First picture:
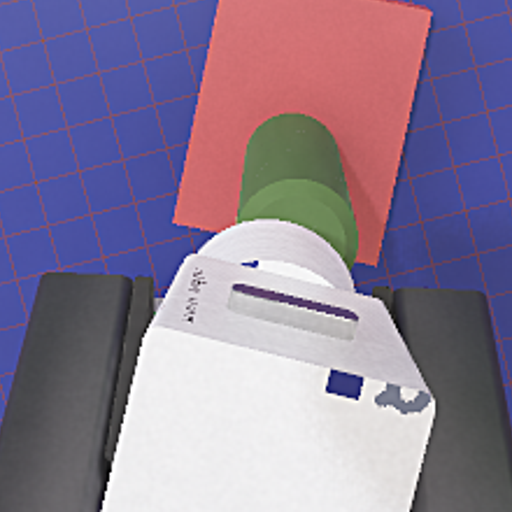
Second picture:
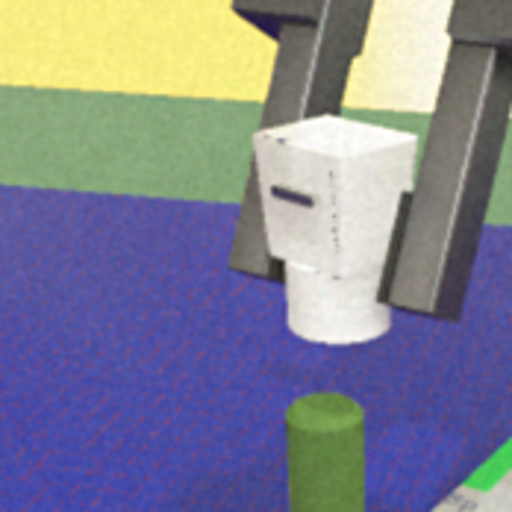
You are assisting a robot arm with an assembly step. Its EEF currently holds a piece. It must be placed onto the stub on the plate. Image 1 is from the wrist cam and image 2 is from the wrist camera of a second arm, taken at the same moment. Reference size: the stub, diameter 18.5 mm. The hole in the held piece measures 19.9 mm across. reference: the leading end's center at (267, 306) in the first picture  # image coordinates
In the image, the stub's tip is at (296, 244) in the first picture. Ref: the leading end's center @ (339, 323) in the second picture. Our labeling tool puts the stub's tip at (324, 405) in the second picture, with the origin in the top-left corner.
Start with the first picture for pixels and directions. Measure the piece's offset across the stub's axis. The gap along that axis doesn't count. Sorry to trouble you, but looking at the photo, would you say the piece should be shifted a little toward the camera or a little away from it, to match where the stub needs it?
toward

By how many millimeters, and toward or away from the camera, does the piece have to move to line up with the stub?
1.2 mm toward the camera.

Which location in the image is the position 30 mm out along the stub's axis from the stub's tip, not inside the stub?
(300, 325)

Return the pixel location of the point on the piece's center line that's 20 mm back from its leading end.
(265, 375)

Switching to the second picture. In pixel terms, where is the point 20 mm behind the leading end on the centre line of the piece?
(337, 236)

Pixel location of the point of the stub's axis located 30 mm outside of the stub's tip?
(319, 283)

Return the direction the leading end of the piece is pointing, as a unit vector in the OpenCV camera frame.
[-0.02, 0.85, 0.52]

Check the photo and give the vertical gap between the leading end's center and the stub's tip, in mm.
20.8

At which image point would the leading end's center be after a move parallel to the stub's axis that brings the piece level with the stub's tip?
(342, 407)

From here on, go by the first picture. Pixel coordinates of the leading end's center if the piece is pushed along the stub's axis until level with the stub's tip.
(269, 253)
